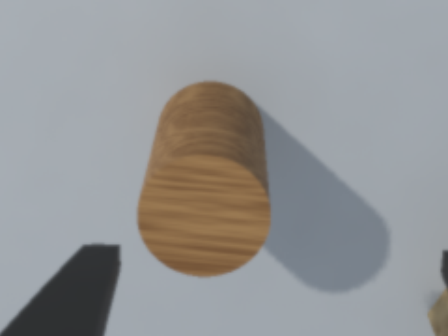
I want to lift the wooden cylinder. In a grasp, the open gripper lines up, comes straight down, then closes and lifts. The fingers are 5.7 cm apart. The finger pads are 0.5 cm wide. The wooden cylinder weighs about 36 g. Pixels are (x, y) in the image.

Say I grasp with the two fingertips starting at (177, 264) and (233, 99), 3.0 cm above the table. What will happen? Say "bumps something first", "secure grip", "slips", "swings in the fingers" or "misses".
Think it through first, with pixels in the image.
Way in: clear.
The fingers overlap it by 3.3 cm from their tips.
Width at the pads: 3.5 cm
Once gripped, the pads press on it head-on.
Weight: about 36 g
Center of mass: (207, 169), 0.1 cm horizontally from the middle of where it's gripped
The pads can hold that.
Answer: secure grip
